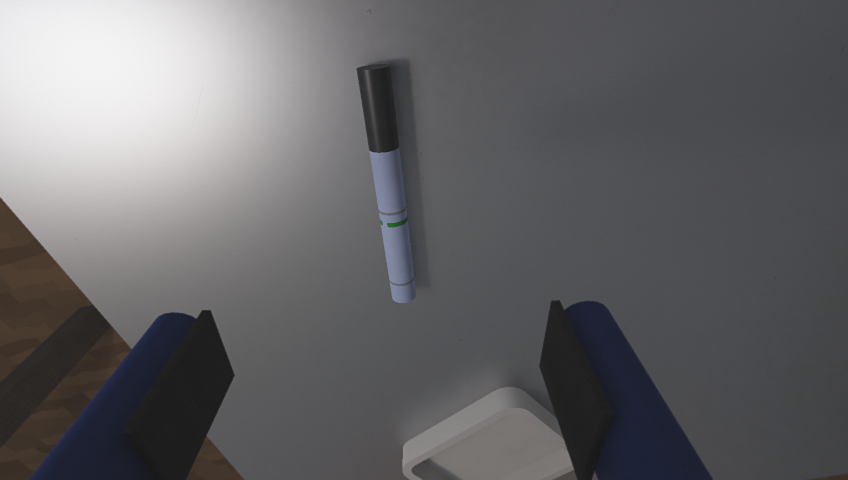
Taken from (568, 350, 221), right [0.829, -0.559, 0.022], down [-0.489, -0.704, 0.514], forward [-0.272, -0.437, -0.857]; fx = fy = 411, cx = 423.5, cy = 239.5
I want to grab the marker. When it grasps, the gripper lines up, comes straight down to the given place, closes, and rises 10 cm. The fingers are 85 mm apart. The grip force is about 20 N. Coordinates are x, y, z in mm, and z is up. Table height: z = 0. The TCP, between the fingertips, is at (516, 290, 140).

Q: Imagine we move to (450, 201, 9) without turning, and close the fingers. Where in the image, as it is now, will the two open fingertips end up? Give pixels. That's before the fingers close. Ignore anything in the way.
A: (334, 320) and (459, 317)

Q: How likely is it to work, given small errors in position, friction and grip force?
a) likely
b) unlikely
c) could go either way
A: b

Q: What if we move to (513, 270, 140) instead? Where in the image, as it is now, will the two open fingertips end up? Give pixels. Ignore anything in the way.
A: (268, 388) and (562, 379)

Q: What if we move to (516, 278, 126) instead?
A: (273, 331) and (548, 324)
